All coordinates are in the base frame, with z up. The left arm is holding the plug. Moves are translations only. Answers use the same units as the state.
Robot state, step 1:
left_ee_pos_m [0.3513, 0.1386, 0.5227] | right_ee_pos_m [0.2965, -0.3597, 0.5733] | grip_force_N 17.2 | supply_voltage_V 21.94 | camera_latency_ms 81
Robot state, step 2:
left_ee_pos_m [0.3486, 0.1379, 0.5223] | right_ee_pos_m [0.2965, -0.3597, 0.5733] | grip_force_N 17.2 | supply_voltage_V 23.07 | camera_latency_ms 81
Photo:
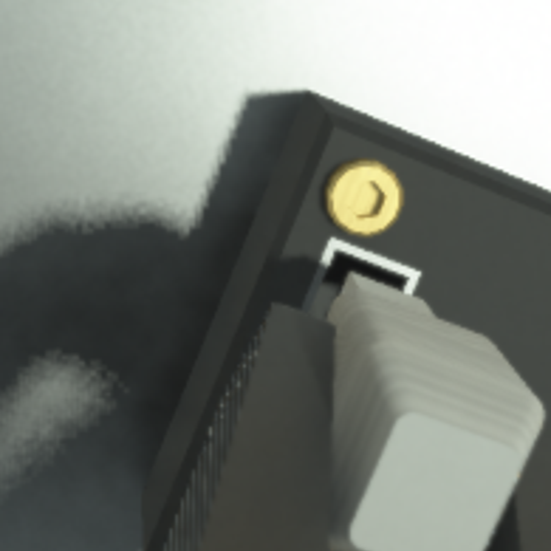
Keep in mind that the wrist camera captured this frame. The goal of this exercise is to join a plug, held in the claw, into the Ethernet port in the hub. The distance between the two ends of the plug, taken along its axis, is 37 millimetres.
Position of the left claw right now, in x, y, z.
[0.3486, 0.1379, 0.5223]

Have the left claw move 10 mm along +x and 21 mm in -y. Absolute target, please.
[0.3586, 0.1169, 0.5223]
